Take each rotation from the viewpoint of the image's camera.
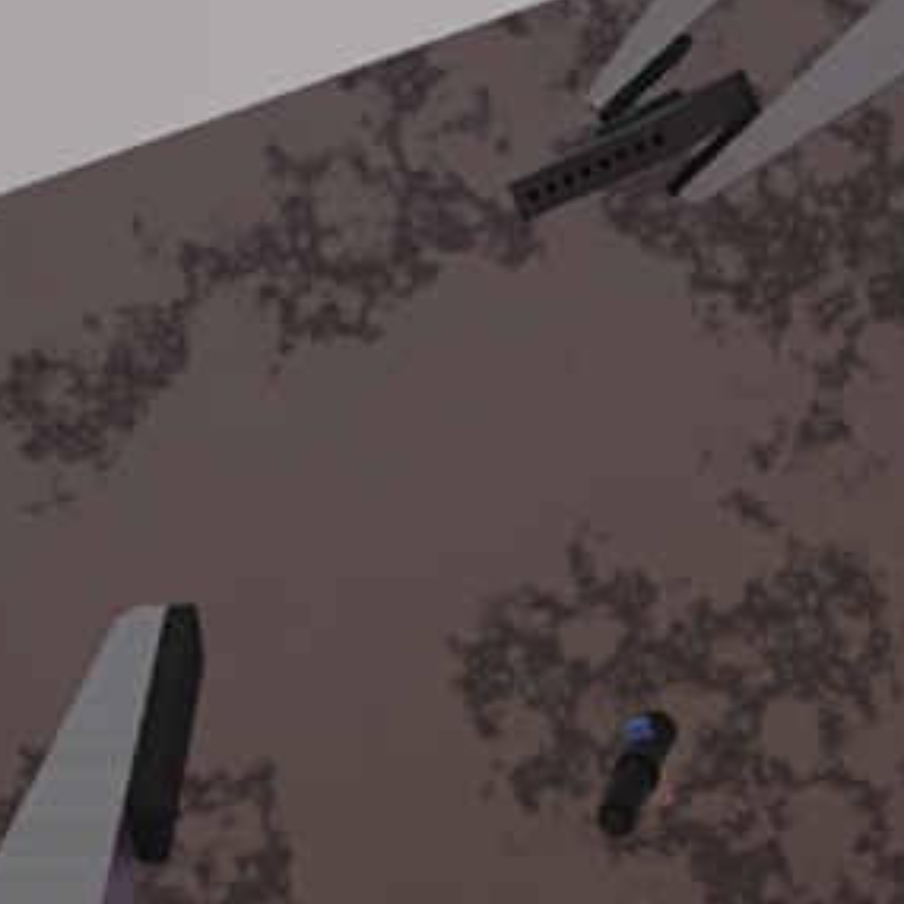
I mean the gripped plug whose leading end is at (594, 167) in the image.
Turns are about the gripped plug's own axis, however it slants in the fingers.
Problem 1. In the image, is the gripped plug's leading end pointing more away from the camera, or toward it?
Toward
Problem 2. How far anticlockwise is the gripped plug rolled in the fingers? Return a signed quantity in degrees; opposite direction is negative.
-20
